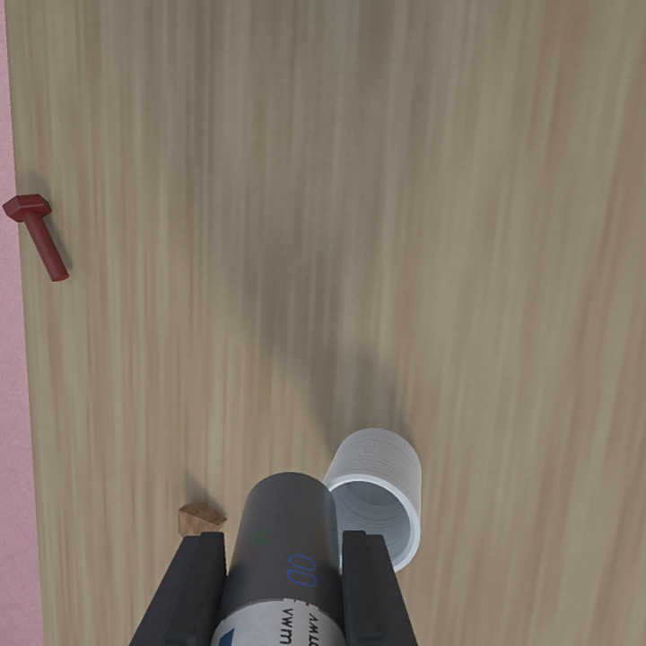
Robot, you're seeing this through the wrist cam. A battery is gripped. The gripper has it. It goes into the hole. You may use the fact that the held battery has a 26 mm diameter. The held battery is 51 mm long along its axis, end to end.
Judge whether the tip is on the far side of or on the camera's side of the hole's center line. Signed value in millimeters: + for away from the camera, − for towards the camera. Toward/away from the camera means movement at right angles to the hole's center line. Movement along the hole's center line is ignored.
-2
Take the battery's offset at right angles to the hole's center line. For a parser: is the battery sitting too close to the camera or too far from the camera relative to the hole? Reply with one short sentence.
It is too close to the camera.
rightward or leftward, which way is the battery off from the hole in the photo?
leftward
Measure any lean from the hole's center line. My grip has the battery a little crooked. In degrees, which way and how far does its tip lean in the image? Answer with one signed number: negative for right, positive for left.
17°
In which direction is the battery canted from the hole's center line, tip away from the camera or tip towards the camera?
towards
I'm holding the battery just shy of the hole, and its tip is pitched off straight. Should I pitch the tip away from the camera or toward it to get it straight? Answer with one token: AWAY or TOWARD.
AWAY
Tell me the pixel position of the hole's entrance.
(363, 526)
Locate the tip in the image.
(290, 510)
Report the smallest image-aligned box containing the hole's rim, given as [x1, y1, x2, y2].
[318, 482, 410, 568]
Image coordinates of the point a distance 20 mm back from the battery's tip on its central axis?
(285, 570)
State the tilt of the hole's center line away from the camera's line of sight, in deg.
35
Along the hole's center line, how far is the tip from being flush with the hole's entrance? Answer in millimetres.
11 mm
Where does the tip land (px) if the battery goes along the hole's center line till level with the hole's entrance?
(301, 490)
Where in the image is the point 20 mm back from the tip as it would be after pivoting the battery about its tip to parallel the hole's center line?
(263, 558)
